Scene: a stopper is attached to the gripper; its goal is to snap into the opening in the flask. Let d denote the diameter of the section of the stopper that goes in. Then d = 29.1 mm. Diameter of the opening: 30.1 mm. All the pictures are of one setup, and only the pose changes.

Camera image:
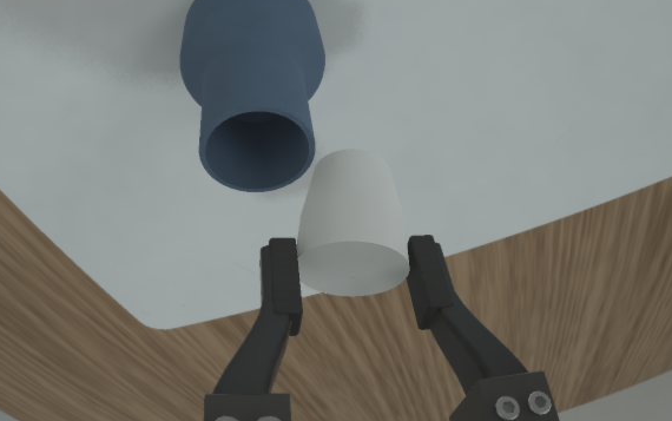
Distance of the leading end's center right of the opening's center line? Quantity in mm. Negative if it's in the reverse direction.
27
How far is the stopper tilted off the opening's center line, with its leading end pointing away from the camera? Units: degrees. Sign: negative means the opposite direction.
-7
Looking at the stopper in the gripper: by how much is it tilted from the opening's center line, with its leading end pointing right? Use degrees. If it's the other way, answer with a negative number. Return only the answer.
9
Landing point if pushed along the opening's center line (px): (350, 168)
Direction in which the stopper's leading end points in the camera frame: [0.13, -0.78, 0.61]

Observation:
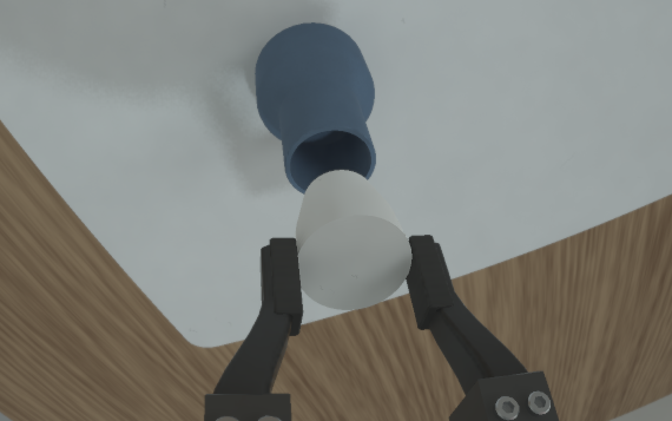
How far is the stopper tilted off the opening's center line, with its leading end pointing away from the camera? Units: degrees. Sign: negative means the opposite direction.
12
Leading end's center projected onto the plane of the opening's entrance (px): (327, 145)
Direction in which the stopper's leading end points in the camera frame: [0.04, -0.45, 0.89]
